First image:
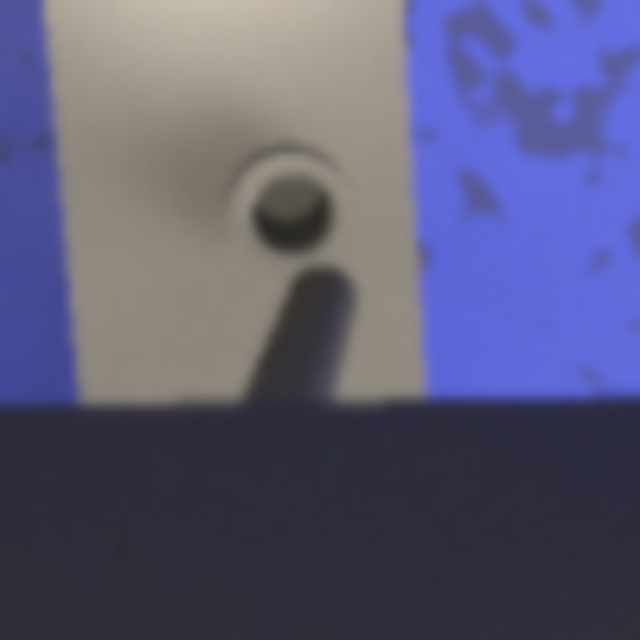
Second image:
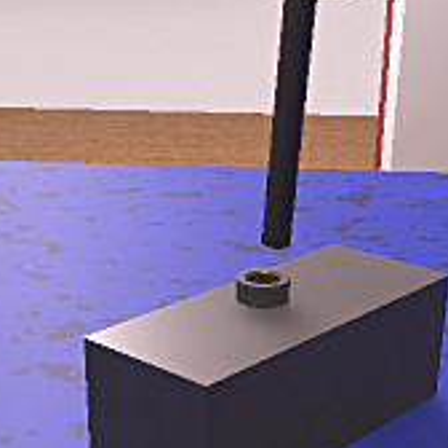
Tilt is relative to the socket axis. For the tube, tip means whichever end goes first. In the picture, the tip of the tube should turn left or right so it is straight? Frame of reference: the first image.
left

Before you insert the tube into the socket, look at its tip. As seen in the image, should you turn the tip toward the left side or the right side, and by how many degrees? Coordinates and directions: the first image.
The left side, 6.6 degrees

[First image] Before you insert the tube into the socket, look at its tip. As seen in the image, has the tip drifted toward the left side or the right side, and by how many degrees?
The right side, 6.6 degrees

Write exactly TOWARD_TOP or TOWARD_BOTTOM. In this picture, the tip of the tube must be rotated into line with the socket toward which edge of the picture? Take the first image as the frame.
TOWARD_TOP

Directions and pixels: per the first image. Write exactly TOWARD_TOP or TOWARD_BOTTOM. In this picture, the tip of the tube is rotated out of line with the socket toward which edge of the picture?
TOWARD_BOTTOM

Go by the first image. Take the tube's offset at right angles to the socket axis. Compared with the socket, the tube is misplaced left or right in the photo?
Right

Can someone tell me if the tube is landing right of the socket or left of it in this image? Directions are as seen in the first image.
It's landing right of it.

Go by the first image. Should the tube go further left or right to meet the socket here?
left

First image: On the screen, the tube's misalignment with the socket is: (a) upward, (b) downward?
(b) downward

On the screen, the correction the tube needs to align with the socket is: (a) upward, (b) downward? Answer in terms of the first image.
(a) upward

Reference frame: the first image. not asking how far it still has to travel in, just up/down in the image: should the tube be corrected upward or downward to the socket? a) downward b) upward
b
